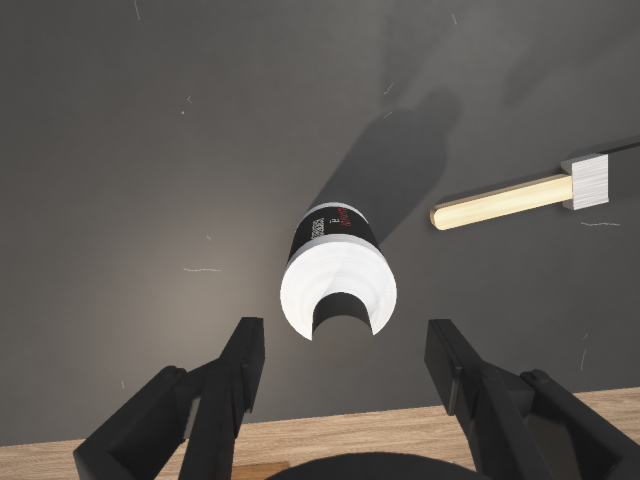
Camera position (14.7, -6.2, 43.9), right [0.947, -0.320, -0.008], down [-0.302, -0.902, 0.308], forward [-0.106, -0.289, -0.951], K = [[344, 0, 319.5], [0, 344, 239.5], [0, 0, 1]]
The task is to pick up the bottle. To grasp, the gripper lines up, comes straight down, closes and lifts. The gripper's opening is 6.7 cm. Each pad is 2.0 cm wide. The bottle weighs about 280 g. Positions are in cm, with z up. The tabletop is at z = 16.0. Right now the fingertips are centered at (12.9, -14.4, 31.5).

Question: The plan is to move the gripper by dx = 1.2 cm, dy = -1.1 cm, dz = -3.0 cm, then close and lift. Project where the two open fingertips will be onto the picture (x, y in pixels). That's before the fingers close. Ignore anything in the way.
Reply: (303, 315) and (436, 316)

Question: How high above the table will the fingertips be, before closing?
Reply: 12.5 cm

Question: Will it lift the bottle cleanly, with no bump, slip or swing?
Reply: Yes
